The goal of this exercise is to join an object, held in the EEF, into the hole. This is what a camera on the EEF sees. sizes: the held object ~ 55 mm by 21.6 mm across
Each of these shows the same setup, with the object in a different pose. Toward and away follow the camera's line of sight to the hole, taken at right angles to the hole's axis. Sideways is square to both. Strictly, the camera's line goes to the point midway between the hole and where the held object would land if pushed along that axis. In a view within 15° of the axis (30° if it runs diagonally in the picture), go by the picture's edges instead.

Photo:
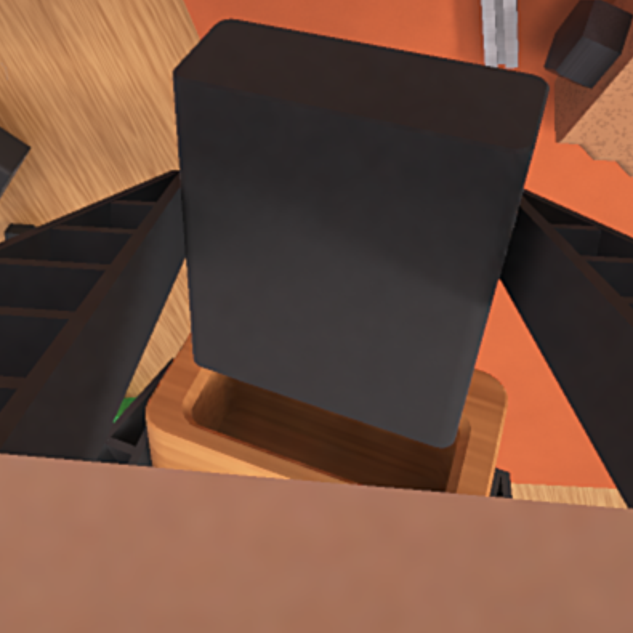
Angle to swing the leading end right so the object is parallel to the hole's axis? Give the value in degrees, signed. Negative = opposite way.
0
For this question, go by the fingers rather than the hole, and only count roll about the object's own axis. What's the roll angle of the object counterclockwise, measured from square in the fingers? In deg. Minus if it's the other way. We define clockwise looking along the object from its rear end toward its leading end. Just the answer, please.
-17
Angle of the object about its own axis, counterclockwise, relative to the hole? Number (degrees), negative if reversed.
0
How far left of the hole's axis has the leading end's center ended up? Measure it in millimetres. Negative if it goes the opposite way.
-0.2

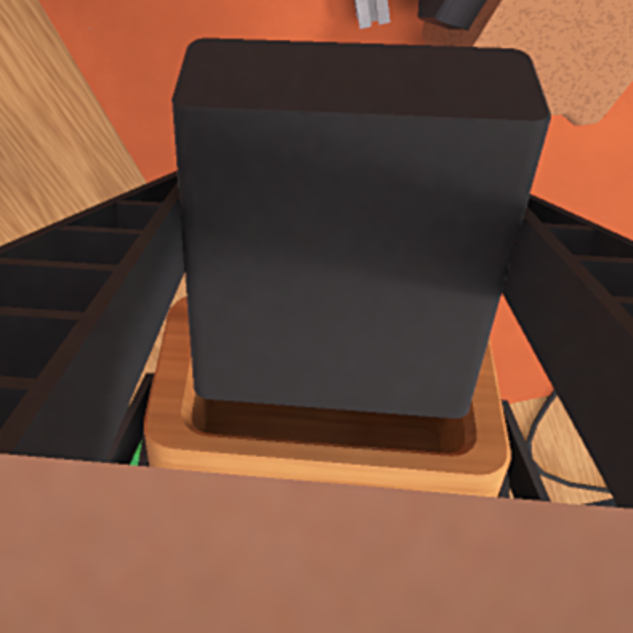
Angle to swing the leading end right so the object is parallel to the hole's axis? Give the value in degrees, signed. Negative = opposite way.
0
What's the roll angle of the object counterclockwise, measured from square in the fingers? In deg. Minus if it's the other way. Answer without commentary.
0
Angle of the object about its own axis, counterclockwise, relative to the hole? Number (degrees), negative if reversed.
0
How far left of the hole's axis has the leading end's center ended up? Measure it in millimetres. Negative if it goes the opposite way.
0.0

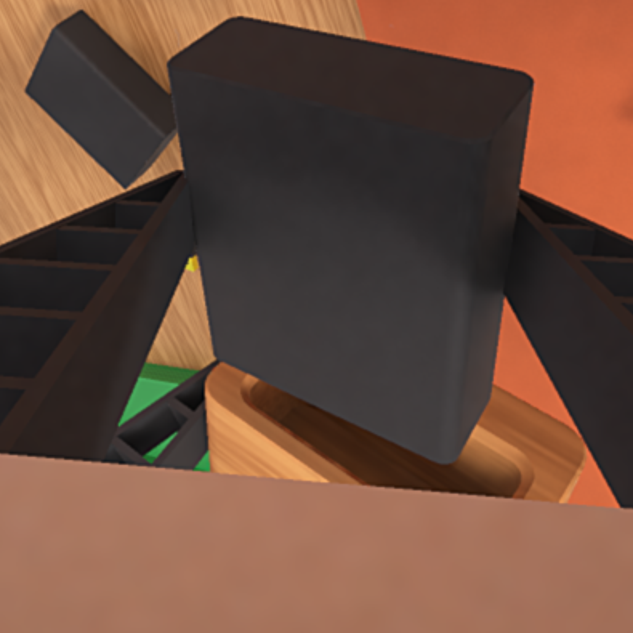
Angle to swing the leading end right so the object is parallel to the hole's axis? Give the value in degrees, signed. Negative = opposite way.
-5
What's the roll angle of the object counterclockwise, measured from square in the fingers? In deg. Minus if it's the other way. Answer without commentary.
-29
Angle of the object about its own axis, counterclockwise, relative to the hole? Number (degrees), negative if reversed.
6
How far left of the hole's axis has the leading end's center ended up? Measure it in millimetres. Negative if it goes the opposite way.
8.6

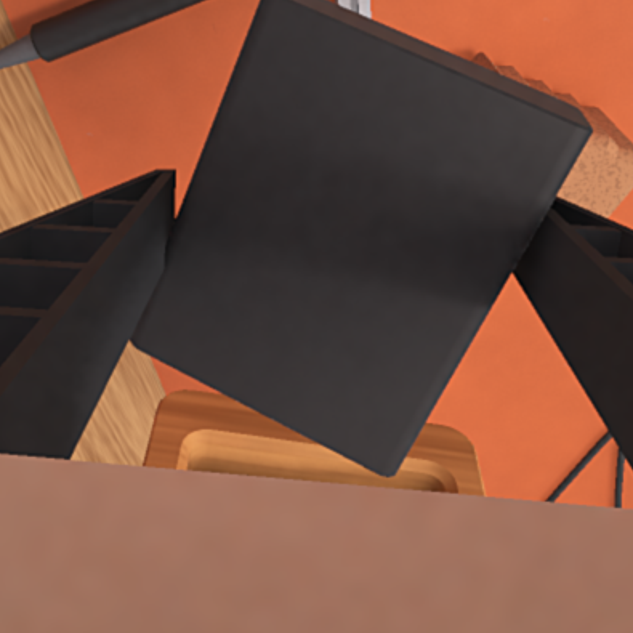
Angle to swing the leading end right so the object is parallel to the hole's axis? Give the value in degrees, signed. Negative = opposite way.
14
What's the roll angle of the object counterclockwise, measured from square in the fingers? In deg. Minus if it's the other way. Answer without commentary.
-11
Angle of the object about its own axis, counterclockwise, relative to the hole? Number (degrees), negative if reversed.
-13
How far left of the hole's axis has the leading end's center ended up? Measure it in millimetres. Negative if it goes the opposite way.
13.5

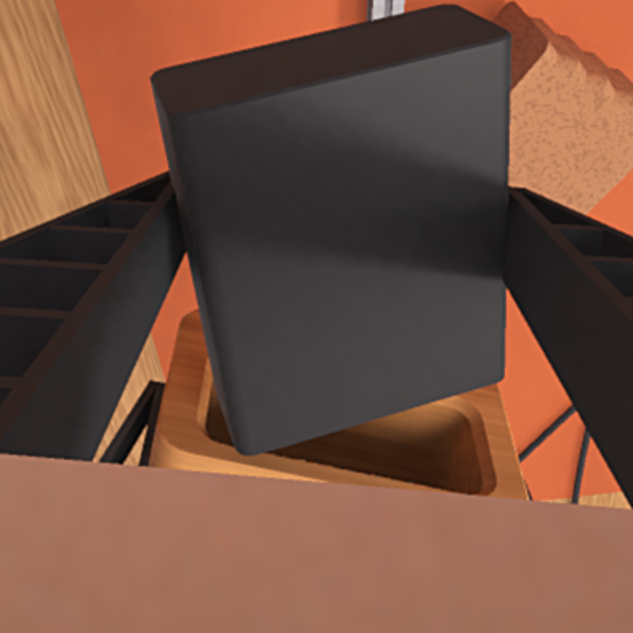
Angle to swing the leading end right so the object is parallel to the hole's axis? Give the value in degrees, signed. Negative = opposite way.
-19
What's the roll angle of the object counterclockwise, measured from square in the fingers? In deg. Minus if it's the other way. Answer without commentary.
20
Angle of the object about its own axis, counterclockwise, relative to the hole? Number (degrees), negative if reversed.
19
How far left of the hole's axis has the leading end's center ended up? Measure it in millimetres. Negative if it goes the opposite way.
0.2

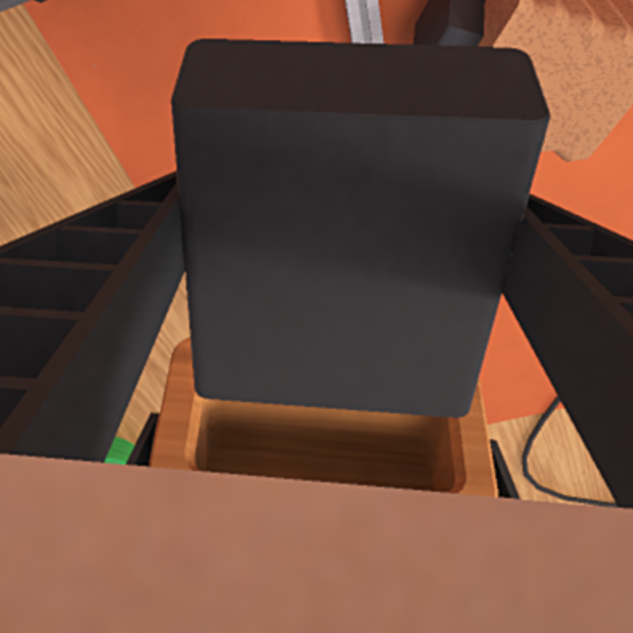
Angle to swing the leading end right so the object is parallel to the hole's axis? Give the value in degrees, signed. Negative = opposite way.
0
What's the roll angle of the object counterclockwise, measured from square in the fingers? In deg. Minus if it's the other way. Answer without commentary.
0
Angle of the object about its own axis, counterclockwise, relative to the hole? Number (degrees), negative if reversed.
0
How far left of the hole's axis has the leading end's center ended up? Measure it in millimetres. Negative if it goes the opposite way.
-0.1

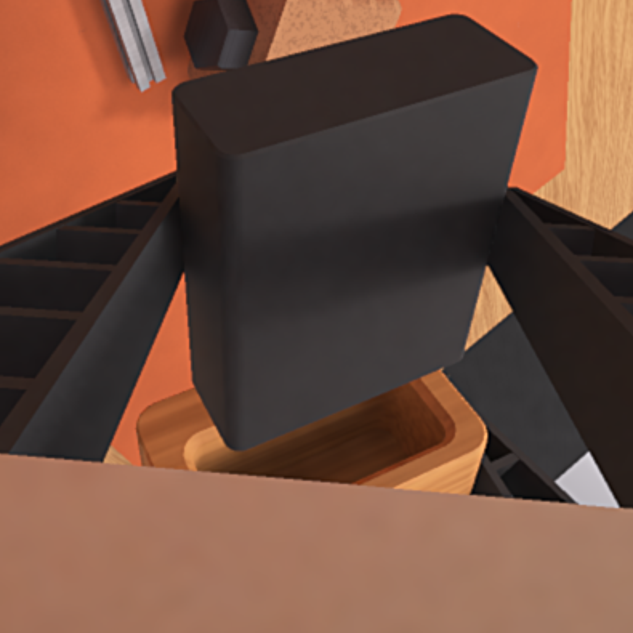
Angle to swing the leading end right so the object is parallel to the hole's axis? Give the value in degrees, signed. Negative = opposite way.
0
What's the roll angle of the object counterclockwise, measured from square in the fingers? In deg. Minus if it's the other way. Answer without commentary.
31
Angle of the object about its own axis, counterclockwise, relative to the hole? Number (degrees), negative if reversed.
0
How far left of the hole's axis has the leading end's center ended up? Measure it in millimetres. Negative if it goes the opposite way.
-0.3

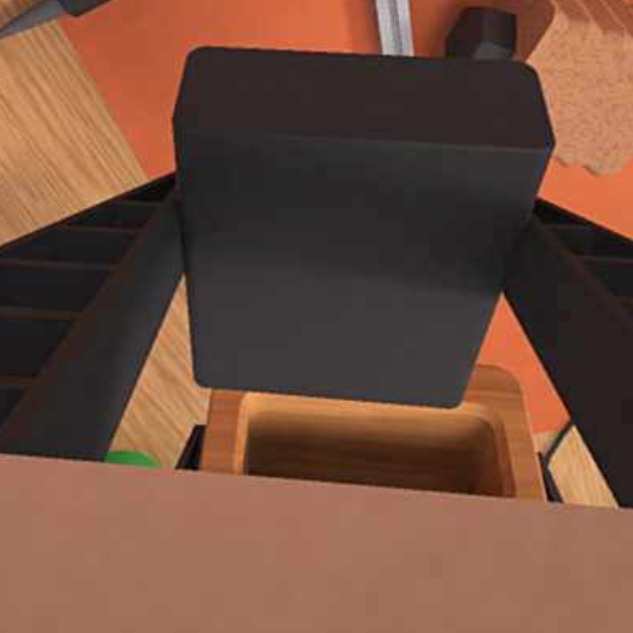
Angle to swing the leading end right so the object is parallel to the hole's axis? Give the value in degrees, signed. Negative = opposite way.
2
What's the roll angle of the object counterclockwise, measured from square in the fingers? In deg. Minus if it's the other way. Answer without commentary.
0
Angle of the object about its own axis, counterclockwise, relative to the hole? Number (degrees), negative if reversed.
0
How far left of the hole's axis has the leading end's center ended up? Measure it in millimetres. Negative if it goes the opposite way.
11.8
